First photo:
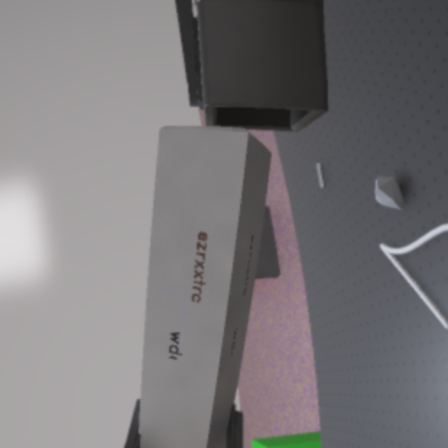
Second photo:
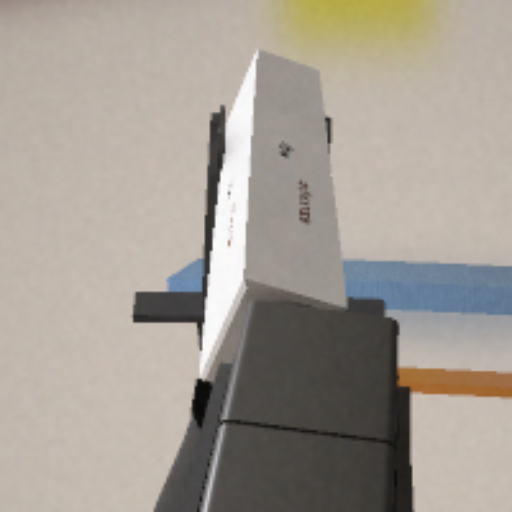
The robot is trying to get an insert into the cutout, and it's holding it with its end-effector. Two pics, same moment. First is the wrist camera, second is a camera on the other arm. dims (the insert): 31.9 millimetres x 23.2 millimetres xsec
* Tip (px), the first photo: (221, 136)
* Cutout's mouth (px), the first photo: (259, 120)
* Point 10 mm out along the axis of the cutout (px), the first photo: (260, 152)
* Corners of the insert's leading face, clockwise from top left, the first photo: (166, 125), (245, 128), (267, 148), (204, 143)
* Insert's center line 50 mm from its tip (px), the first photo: (203, 299)
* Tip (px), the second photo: (269, 348)
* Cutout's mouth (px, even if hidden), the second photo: (315, 374)
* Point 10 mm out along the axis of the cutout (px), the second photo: (319, 341)
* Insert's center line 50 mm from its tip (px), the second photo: (270, 218)
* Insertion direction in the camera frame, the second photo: [-0.10, 0.76, -0.64]
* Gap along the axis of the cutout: 5.1 mm
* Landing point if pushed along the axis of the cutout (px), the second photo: (266, 365)
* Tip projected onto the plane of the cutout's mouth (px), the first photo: (220, 120)
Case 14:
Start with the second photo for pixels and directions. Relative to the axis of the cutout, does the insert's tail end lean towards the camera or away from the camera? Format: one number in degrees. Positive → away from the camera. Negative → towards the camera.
+1
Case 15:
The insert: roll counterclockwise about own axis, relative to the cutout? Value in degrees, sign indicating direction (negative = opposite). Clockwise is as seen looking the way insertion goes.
+18
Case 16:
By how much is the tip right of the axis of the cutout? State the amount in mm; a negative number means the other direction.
-10.7
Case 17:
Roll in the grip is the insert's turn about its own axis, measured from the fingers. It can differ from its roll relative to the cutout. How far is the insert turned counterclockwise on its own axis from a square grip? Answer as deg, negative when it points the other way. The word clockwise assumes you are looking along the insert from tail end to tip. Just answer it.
+18
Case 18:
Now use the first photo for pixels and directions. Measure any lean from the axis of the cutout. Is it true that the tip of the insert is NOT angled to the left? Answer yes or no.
yes
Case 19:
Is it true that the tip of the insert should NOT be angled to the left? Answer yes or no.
no
